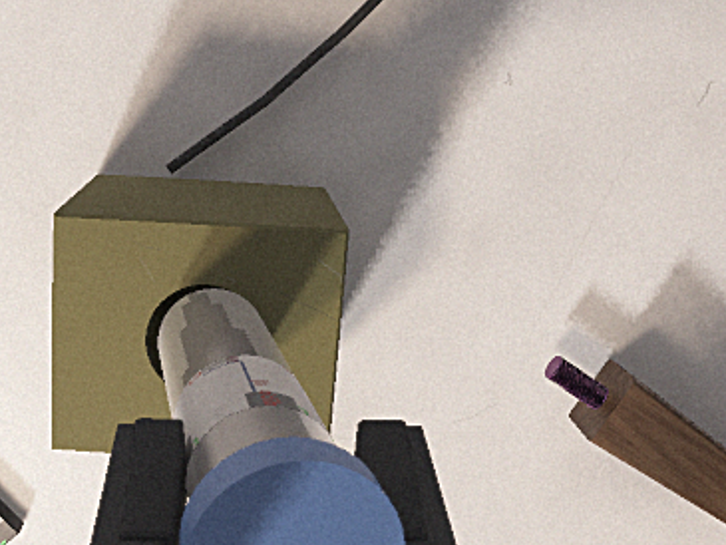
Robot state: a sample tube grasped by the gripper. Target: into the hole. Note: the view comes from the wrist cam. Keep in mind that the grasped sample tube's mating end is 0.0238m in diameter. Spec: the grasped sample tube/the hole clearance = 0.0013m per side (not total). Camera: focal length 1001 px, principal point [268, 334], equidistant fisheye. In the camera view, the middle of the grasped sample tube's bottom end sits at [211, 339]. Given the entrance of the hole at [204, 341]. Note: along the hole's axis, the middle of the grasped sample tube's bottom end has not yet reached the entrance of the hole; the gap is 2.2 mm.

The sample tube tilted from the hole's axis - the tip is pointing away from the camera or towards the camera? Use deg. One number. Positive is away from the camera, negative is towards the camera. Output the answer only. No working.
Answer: +1

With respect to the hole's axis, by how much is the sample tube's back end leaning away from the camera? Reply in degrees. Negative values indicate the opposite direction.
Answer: -1

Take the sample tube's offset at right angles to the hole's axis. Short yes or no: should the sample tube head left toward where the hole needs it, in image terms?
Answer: Yes

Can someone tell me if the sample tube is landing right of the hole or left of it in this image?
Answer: It's landing right of it.

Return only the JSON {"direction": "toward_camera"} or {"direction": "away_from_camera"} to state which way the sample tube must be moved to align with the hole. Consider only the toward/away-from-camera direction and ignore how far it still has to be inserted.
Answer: {"direction": "away_from_camera"}

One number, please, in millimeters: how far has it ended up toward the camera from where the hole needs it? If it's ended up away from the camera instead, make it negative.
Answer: +1.3 mm
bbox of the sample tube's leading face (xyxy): [163, 293, 259, 385]
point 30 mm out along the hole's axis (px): [198, 386]
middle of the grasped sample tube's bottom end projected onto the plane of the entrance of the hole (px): [211, 337]
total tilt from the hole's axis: 8 degrees
